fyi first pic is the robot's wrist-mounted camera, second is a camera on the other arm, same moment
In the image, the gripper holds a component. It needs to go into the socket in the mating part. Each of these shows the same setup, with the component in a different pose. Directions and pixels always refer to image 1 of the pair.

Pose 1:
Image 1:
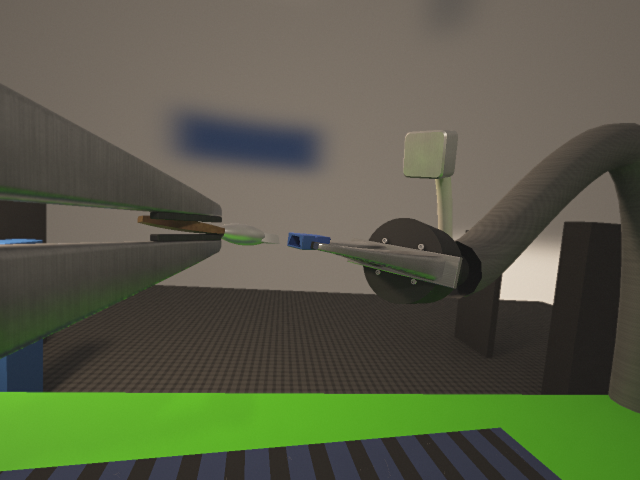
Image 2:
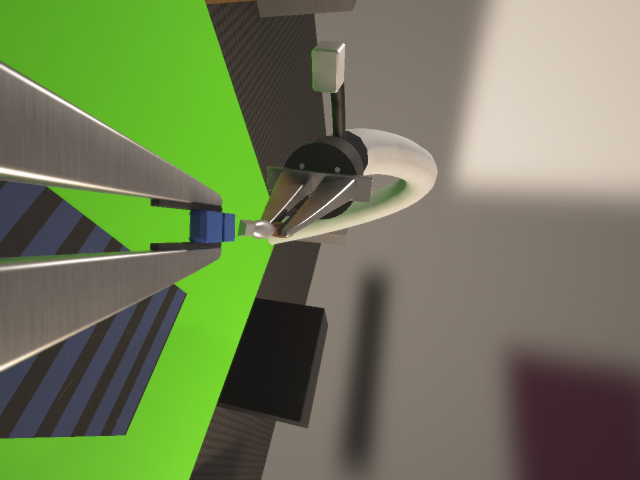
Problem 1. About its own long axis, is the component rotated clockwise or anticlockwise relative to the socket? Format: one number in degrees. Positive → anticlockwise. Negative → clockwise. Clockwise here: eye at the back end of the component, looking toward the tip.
10

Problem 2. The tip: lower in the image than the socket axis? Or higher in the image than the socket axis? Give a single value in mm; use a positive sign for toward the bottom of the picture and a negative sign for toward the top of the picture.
0.0

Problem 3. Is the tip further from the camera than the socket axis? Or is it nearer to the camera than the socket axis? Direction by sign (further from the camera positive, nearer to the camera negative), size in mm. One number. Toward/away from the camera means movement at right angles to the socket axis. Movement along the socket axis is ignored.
0.4

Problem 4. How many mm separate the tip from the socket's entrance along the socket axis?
13.9 mm

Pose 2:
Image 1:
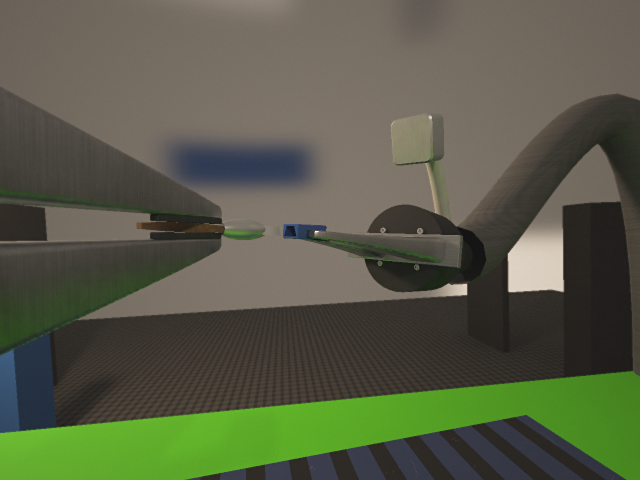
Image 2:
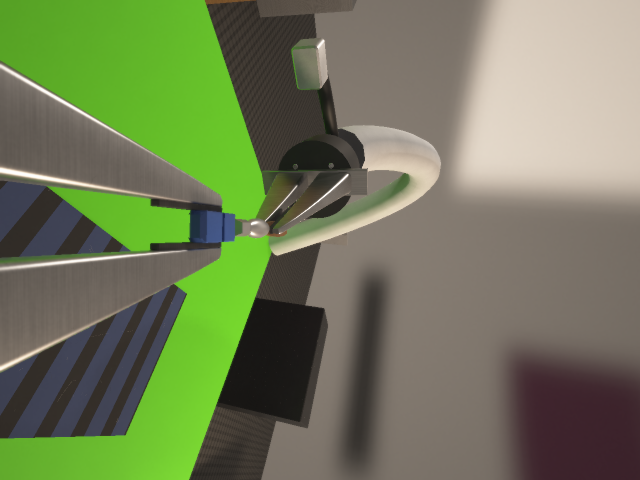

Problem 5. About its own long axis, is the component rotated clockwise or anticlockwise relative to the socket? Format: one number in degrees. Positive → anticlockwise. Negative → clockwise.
0

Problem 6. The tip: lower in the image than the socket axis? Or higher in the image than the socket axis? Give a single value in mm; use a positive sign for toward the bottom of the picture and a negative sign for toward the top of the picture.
0.0

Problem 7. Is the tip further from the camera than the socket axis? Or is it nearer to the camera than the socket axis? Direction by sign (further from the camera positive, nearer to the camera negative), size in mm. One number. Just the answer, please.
-0.1

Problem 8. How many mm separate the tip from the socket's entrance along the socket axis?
10.1 mm

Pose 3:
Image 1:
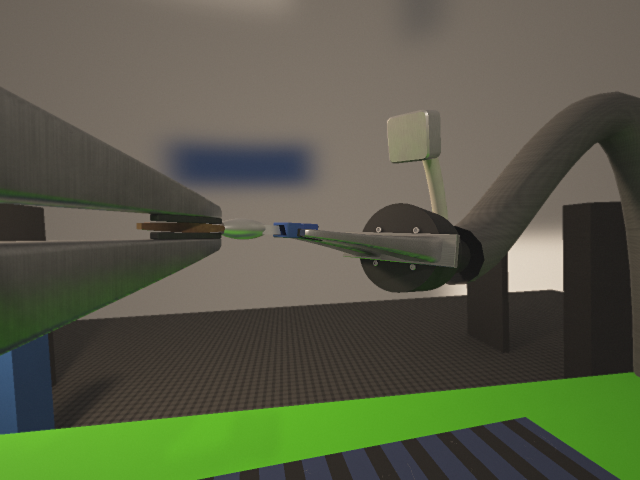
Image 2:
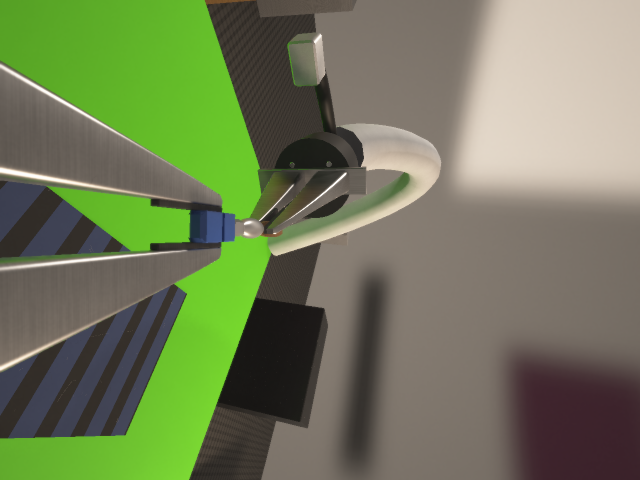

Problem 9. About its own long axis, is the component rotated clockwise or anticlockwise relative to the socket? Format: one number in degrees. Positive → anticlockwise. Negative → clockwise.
0

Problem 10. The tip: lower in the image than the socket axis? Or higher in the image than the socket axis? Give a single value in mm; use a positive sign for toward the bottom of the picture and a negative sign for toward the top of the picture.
0.0

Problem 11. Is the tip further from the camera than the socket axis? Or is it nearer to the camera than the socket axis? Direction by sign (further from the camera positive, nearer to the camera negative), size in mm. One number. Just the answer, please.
0.0

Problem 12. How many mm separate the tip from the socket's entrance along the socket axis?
2.9 mm

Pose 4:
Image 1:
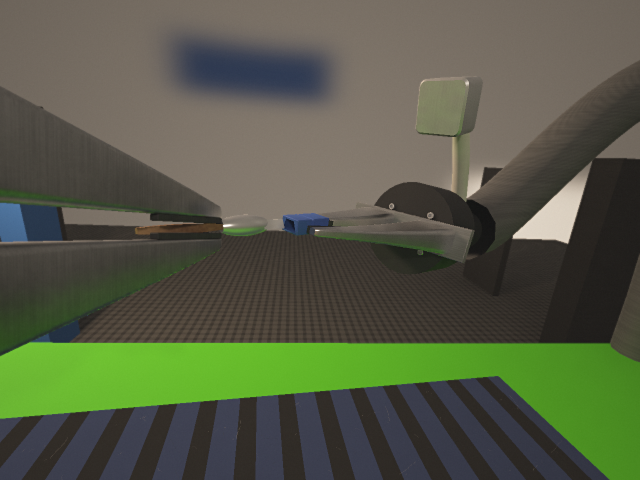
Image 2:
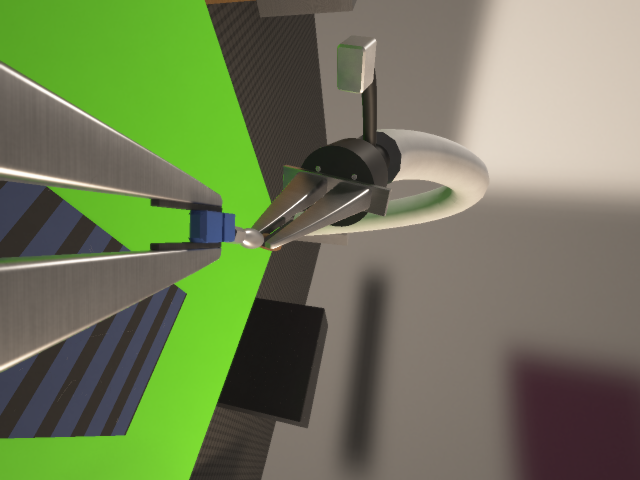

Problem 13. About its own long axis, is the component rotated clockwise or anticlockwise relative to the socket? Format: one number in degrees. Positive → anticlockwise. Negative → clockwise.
14

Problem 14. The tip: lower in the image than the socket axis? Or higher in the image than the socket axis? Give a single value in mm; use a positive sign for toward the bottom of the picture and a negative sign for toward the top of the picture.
-1.3

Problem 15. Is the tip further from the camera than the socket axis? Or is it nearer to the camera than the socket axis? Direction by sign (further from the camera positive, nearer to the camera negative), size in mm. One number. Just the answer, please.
3.3

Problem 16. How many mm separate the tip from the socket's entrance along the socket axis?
3.4 mm

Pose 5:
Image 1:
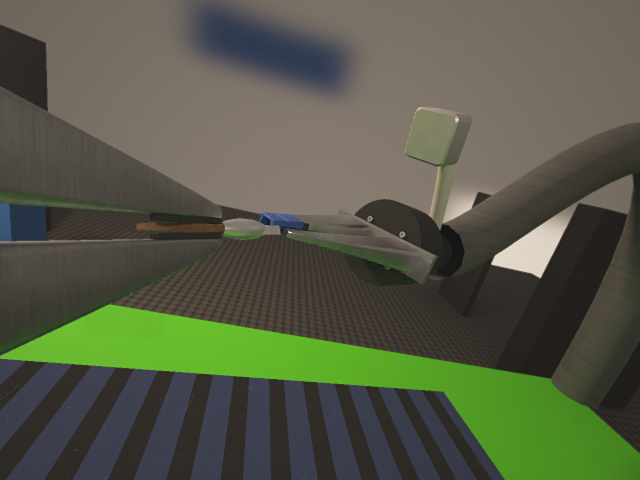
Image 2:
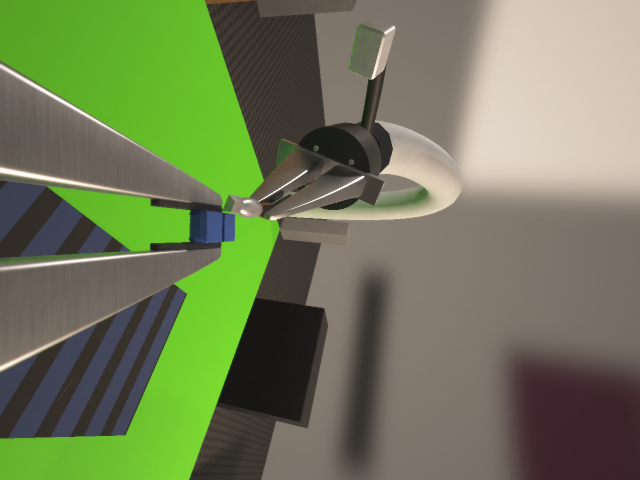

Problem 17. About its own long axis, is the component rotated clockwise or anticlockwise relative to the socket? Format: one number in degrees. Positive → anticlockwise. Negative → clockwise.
24

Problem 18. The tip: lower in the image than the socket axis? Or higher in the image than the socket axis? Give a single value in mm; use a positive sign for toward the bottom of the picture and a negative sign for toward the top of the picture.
3.8

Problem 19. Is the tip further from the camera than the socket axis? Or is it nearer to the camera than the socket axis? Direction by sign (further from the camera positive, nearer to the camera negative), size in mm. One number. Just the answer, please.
-10.1

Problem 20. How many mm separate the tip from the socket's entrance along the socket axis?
0.5 mm

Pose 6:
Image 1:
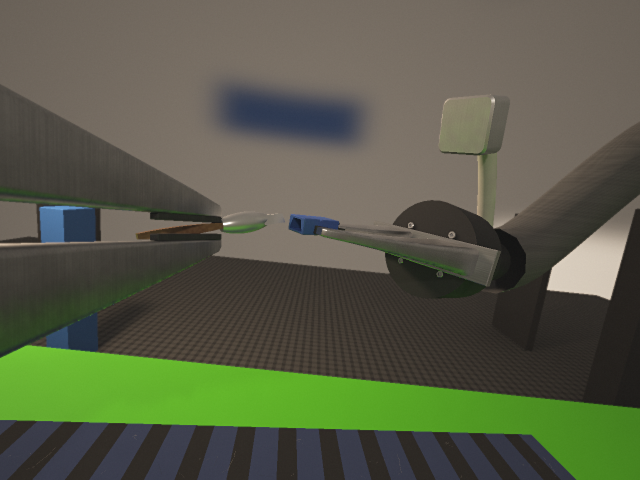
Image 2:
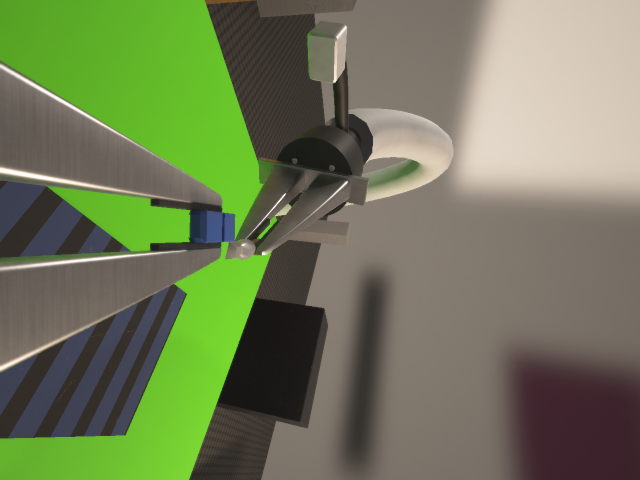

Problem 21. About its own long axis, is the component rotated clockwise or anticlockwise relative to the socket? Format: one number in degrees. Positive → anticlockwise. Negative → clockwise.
11

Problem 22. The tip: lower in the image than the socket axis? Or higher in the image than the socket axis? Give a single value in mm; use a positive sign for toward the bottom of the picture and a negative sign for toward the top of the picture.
-2.5

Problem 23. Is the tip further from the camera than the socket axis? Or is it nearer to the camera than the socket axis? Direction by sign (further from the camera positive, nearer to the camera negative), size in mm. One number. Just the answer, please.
11.4

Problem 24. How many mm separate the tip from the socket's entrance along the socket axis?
2.2 mm
